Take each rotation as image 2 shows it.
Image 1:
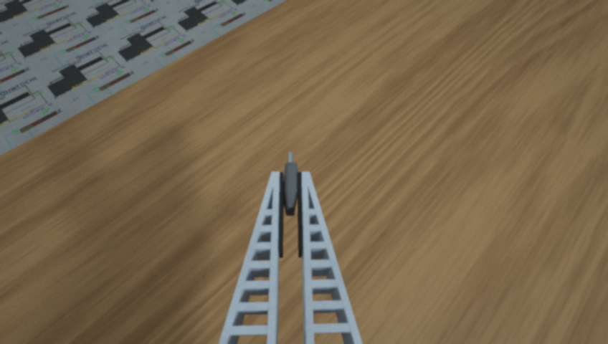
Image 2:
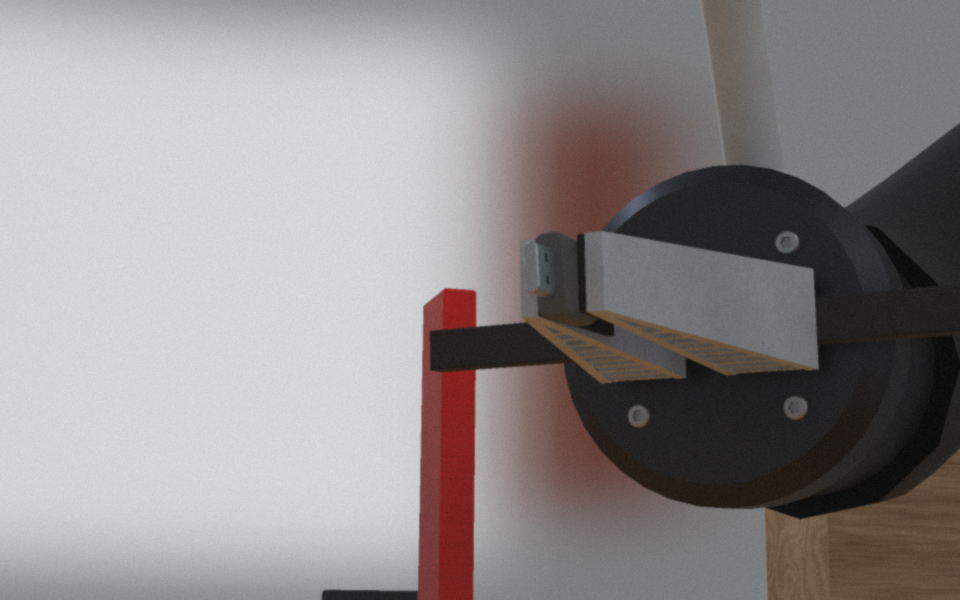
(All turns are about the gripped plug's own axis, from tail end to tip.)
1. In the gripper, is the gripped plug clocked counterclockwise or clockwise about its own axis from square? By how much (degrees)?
2.7° counterclockwise
